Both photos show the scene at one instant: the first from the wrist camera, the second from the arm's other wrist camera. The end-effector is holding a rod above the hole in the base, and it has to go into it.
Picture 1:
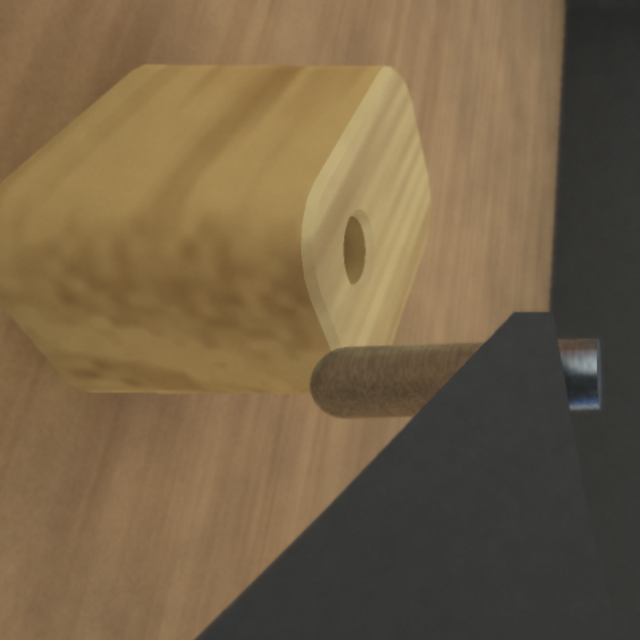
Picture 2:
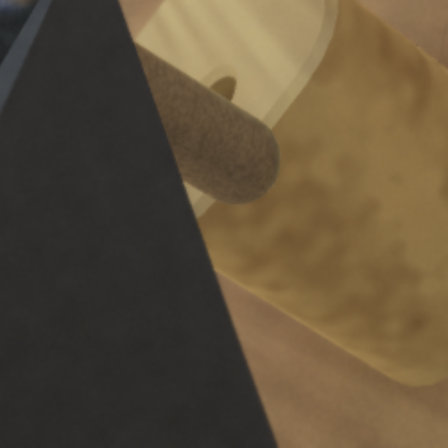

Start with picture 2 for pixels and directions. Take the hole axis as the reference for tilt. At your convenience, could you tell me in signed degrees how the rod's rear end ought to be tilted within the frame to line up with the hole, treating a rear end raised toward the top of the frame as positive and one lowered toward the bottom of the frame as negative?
+2°
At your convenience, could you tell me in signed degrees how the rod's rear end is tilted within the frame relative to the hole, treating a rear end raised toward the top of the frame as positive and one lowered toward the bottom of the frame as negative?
-2°
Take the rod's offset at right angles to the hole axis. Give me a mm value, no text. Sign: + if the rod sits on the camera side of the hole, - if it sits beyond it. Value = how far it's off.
21.7
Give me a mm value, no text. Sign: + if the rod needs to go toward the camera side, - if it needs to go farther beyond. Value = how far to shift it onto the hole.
-21.7
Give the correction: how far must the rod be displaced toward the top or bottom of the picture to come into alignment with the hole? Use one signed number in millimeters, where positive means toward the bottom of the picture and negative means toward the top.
-2.5 mm
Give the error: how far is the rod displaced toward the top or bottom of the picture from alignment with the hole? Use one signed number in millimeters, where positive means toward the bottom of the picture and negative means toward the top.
+2.5 mm
